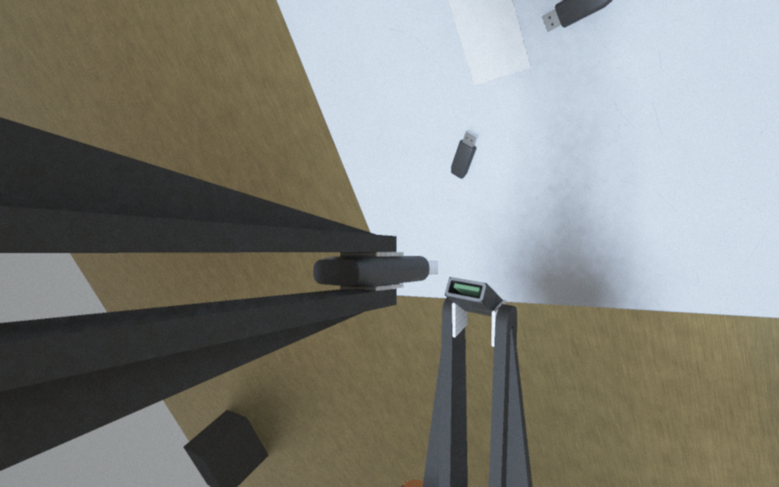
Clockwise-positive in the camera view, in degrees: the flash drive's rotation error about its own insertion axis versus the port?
-7.6°
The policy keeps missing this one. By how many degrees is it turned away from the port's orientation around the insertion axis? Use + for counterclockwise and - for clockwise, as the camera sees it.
7.6°
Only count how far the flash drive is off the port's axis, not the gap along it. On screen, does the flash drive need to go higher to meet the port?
No
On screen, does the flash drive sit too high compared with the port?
Yes
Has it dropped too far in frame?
No
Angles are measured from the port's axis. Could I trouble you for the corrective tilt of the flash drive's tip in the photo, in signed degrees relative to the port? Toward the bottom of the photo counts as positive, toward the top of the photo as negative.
+19.0°
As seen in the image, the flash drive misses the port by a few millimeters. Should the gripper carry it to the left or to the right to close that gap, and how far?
To the right, 8.5 mm
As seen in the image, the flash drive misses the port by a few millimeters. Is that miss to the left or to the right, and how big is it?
To the left, 8.5 mm
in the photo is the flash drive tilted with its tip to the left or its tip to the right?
right
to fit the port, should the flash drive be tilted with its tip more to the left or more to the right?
left
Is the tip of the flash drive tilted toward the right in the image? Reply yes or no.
yes
